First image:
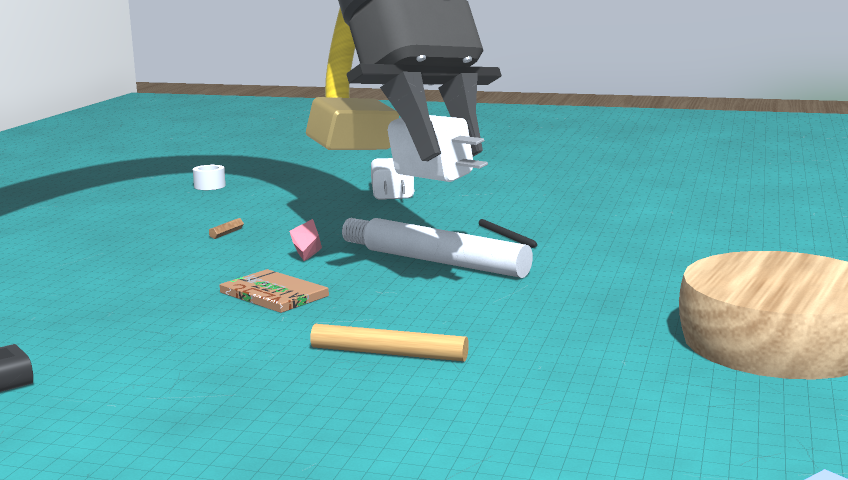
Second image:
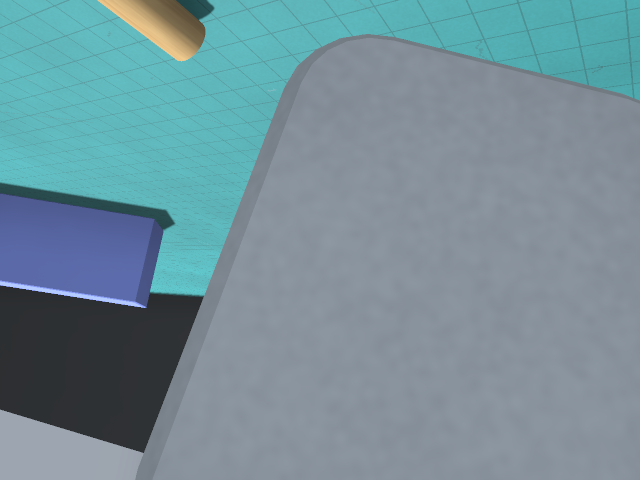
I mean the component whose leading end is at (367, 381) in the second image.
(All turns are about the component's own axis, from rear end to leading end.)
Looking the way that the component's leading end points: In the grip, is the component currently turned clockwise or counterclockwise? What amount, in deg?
16° clockwise
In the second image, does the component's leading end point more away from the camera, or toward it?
away
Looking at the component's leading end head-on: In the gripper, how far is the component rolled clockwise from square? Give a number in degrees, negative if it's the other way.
-16
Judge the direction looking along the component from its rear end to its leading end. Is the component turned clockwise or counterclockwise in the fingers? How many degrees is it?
16° clockwise
